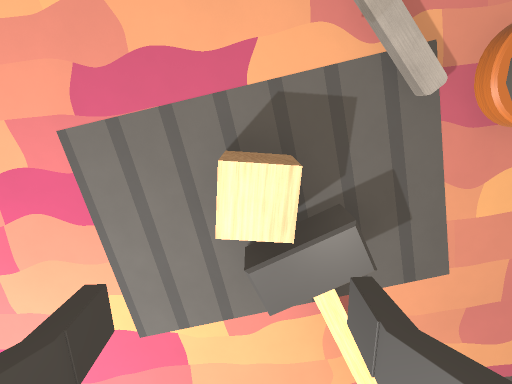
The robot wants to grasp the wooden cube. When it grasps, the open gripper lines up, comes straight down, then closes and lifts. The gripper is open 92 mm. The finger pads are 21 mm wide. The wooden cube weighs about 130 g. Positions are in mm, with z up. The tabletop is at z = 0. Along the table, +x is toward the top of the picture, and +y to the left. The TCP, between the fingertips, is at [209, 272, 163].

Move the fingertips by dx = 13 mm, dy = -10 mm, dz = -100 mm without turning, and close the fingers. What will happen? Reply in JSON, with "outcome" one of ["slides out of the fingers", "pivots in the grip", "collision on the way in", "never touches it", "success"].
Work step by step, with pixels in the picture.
Open fingertips: [189, 200] and [317, 197]
Their height above the table: 63 mm
Way in: clear.
Between the pads: nothing. They close 3 mm short of it.
Answer: {"outcome": "never touches it"}
